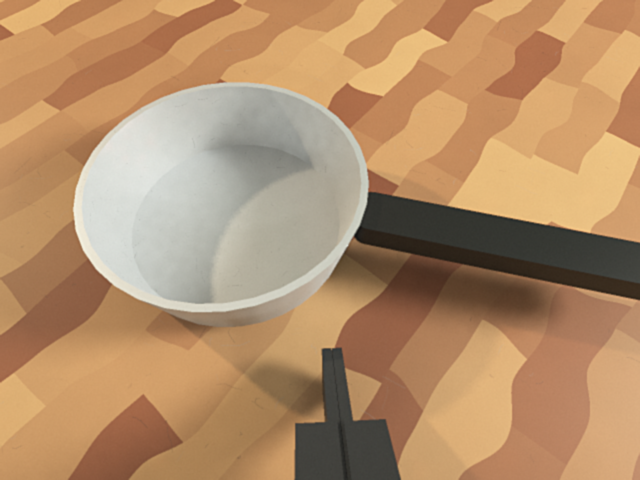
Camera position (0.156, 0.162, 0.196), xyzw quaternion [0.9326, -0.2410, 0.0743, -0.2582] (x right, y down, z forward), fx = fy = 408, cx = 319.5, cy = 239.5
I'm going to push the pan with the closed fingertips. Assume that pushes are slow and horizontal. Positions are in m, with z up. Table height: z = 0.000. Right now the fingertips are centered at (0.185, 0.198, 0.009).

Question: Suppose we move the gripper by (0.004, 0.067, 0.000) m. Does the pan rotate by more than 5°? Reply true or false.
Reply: false
